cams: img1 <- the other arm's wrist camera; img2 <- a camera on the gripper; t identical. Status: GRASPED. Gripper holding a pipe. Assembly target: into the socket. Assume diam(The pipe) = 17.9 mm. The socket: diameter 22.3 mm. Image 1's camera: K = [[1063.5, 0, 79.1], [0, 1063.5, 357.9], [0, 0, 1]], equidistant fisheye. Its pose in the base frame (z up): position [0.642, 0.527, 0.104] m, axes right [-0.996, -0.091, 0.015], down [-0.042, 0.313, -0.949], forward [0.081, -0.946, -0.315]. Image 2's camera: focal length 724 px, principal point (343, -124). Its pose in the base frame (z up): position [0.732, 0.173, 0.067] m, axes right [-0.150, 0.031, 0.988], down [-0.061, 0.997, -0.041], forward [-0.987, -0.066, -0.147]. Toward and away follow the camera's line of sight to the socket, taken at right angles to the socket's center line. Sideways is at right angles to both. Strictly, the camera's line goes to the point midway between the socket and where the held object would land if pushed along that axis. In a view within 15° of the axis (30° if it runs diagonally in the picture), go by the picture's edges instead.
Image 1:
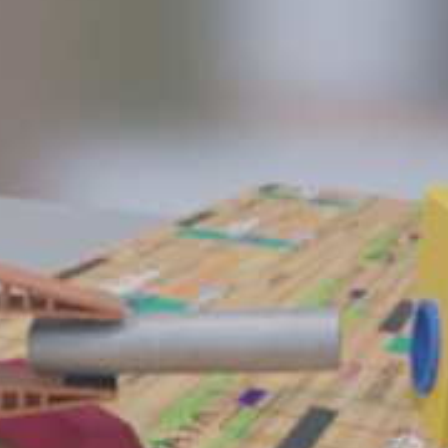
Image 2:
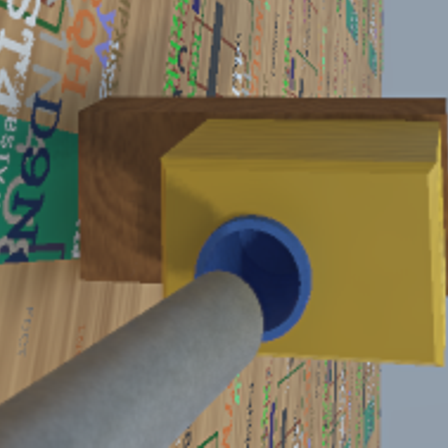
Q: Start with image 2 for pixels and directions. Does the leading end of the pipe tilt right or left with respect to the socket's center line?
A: right
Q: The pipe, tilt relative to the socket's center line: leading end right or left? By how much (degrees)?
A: 11° right
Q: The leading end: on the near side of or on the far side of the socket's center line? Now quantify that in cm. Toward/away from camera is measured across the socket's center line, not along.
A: 0.25 cm to the near side
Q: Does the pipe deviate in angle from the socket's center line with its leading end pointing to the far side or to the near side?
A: far side
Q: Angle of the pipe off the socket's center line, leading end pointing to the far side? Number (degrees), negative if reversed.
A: +5
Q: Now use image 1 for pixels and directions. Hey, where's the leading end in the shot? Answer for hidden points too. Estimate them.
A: (339, 339)
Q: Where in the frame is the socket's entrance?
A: (420, 346)
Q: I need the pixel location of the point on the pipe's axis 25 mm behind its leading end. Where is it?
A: (250, 341)
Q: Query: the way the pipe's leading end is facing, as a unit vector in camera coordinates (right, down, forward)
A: [0.96, -0.02, -0.28]
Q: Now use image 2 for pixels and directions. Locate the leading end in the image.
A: (219, 322)
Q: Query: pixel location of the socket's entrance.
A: (251, 280)
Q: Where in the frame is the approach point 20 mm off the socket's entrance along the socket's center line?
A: (223, 331)
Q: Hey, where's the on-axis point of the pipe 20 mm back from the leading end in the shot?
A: (167, 365)
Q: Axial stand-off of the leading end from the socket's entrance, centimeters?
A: 2.25 cm
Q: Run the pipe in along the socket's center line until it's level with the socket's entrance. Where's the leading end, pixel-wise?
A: (251, 267)
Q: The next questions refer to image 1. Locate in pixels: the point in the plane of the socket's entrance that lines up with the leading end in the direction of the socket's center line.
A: (418, 343)
